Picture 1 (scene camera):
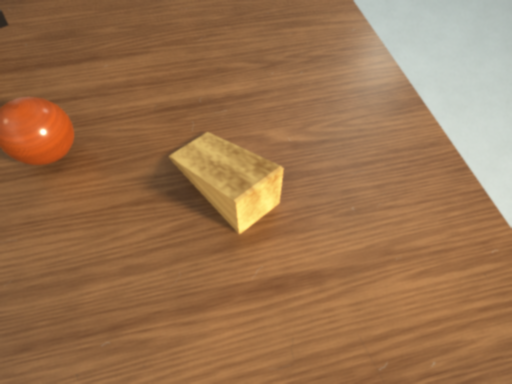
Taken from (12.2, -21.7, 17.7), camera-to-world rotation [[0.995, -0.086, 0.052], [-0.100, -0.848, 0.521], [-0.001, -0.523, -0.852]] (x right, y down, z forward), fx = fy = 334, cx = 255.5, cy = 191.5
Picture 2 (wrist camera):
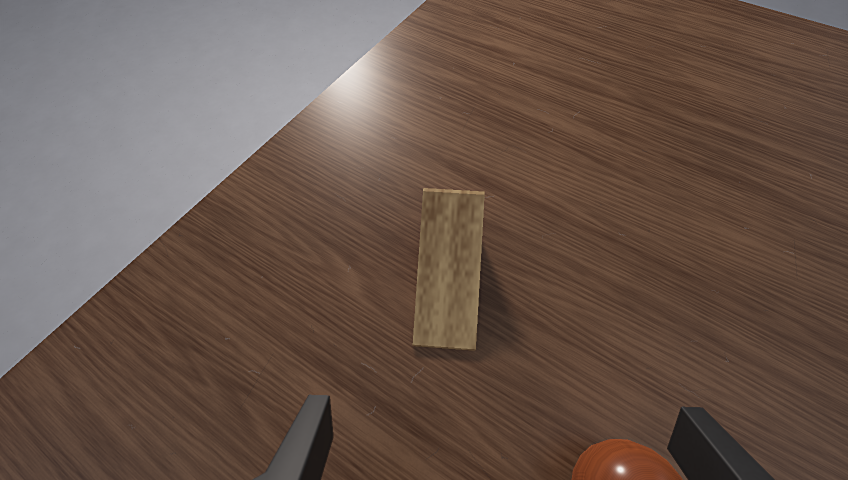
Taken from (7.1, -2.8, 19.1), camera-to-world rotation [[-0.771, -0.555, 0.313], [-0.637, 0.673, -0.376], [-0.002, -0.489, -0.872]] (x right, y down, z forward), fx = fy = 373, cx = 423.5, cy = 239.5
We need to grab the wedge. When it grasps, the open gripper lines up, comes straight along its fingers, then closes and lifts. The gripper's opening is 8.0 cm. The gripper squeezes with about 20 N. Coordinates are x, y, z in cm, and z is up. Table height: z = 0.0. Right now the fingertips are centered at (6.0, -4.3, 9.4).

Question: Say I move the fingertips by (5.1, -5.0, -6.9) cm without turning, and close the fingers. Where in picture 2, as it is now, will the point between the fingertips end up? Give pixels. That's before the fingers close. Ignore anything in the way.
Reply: (446, 270)

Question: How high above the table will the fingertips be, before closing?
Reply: 2.5 cm

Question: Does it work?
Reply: No.
